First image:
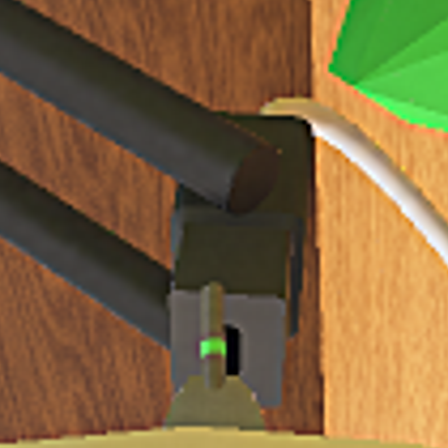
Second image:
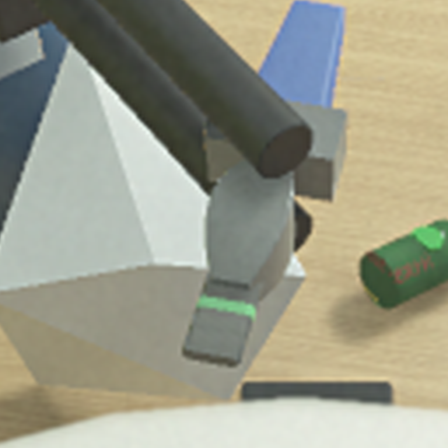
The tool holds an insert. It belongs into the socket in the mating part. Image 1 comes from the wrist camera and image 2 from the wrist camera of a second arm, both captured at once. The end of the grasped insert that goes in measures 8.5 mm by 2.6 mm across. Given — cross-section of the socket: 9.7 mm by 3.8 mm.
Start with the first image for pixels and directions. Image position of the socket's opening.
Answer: (226, 351)
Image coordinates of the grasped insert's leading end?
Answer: (213, 303)
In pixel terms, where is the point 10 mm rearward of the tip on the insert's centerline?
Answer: (214, 374)
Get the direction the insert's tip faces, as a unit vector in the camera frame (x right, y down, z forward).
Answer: [0.00, -0.87, 0.49]
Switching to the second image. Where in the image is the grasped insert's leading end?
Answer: (210, 358)
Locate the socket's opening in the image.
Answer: (316, 405)
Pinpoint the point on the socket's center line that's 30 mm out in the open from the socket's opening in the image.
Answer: (317, 224)
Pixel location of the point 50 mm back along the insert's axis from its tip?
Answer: (290, 106)
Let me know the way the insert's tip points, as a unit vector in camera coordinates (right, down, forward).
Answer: [-0.21, 0.82, -0.54]
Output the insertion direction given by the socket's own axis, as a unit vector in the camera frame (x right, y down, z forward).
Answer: [0.00, 0.89, -0.46]
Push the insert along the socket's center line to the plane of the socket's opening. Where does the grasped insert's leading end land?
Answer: (208, 402)
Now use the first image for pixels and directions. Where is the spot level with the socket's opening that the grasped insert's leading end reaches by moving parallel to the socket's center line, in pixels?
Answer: (219, 265)
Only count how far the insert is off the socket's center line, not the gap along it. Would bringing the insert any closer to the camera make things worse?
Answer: Yes
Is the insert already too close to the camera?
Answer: Yes
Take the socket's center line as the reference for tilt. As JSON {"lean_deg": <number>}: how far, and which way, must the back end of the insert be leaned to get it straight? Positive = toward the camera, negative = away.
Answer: {"lean_deg": 12}
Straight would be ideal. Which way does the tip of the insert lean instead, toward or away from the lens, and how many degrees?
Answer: Toward the lens, 12°
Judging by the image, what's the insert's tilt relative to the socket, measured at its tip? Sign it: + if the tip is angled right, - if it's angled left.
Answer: -7°
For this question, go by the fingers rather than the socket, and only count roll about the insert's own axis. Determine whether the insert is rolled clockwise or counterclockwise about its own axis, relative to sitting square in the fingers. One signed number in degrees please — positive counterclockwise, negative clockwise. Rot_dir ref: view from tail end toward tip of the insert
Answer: 0
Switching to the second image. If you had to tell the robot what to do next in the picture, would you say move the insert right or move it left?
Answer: I'd say move it right.
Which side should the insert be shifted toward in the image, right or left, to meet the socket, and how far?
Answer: Right, 15 mm
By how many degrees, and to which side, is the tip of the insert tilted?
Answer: 12° to the left
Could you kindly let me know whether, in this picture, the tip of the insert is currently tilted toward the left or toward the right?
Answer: The tip is tilted toward the left.
